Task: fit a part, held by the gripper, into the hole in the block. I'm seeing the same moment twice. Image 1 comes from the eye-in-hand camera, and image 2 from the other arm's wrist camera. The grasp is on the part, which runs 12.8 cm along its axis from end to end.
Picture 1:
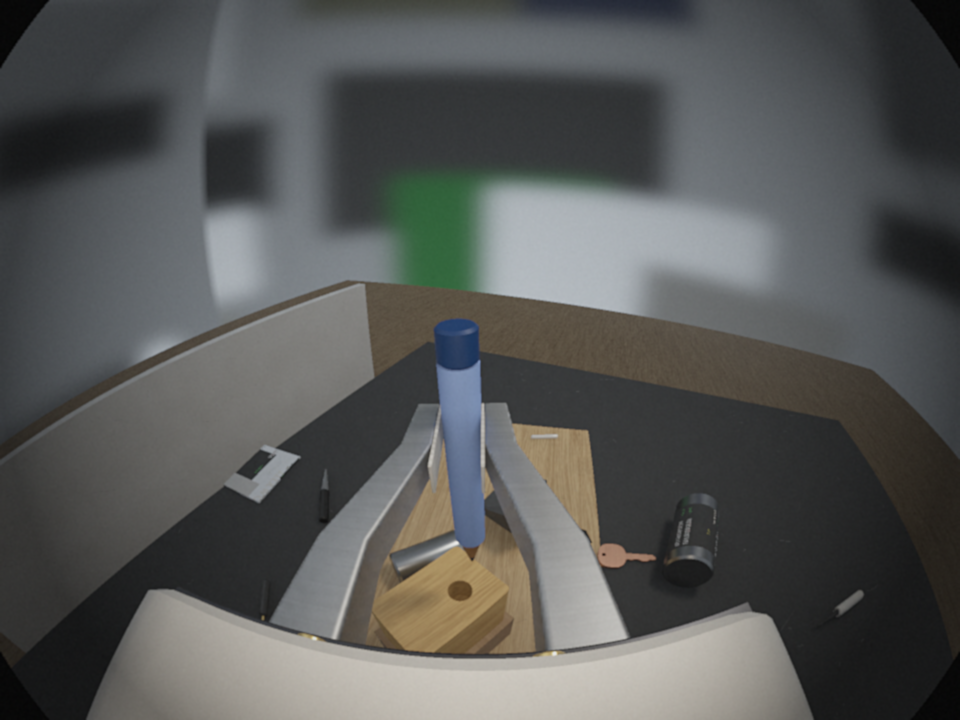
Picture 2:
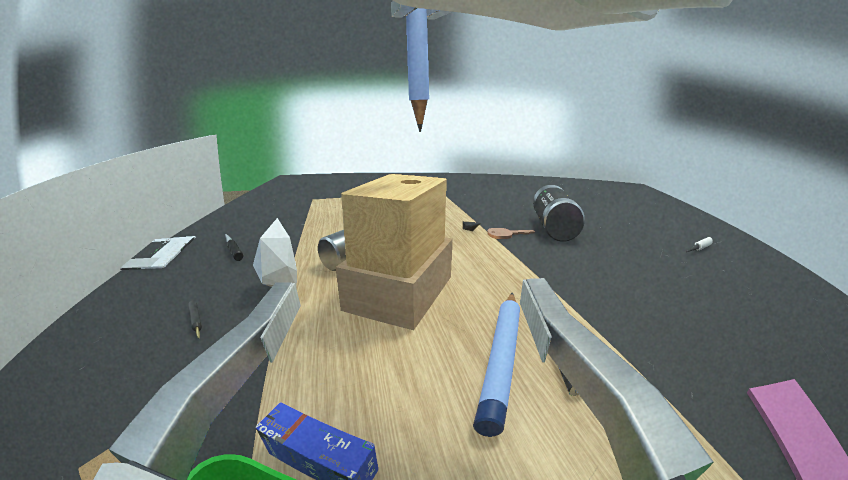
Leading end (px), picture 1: (472, 560)
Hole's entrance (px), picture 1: (460, 590)
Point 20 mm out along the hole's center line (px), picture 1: (459, 575)
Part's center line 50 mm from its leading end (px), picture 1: (467, 499)
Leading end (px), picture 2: (420, 131)
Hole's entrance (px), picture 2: (410, 181)
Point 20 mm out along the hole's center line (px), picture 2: (410, 154)
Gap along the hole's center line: 35.8 mm
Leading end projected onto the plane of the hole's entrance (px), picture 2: (419, 180)
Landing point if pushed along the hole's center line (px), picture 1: (472, 590)
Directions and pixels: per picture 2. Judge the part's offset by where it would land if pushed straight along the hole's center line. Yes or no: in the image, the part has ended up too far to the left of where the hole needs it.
No
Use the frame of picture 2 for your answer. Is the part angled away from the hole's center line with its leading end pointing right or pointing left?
Right
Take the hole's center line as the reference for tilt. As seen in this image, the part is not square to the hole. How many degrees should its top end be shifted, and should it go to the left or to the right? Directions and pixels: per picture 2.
2 degrees, to the right
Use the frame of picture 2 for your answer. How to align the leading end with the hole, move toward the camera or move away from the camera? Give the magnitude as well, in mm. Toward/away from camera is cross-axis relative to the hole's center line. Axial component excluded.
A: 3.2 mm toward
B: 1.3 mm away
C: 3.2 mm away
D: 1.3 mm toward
A
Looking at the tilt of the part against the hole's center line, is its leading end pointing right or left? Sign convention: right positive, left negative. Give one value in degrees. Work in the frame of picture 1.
3
